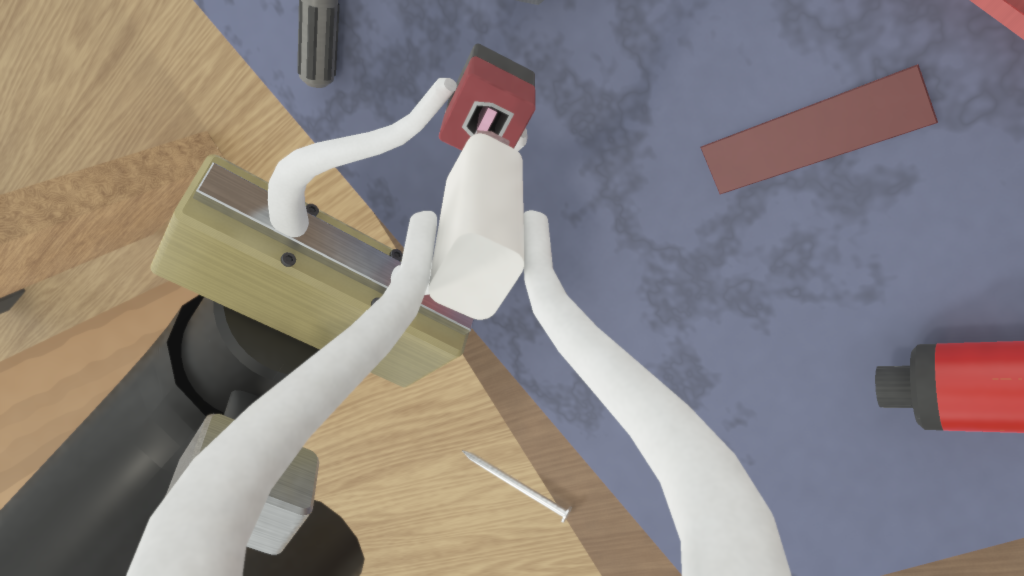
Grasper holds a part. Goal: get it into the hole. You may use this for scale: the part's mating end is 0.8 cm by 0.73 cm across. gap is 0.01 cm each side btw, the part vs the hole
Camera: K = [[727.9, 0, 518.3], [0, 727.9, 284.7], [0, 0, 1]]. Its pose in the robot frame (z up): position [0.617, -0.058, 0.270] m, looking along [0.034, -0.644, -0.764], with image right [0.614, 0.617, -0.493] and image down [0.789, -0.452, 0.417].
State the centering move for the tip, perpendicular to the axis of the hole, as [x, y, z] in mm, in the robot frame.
[-1.3, 0.9, 0.3]

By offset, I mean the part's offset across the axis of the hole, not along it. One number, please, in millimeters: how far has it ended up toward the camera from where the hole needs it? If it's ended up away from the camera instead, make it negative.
-1.5 mm

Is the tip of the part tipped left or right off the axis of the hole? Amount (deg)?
left, 1 degree

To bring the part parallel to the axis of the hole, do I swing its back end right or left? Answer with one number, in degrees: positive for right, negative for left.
-1

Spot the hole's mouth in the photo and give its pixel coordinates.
[486, 123]

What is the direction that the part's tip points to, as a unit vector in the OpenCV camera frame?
[-0.01, -0.56, 0.83]

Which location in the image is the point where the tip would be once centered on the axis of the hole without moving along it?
[484, 141]

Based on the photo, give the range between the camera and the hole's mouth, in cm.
17.2 cm

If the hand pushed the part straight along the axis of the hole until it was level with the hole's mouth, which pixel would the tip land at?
[488, 129]

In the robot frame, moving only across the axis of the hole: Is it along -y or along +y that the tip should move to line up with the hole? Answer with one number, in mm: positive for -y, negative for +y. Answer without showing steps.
-0.9

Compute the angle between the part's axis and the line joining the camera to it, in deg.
23 degrees

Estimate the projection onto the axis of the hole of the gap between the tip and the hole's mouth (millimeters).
10.4 mm

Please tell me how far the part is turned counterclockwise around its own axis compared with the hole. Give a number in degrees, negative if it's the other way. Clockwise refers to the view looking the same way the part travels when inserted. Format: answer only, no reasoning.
-2

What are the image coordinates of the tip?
[486, 147]

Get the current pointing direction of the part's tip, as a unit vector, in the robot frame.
[-0.41, -0.29, -0.86]
